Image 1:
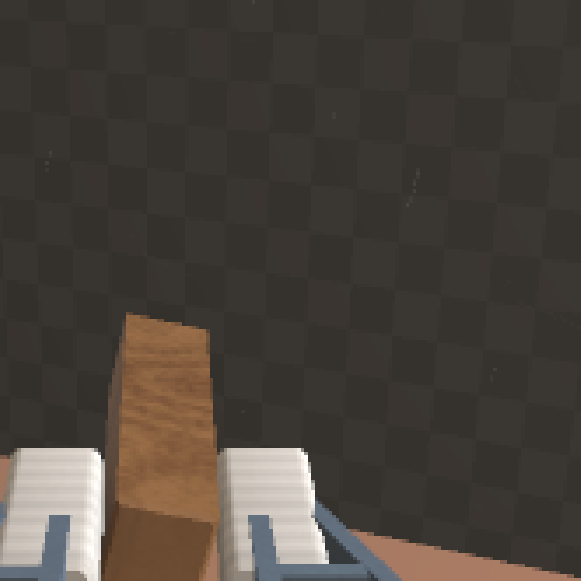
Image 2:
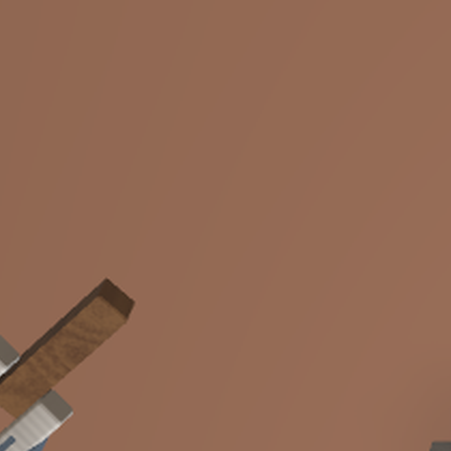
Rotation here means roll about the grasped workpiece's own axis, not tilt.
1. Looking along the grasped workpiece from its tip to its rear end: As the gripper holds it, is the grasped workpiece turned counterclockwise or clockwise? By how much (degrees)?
Counterclockwise, 13°
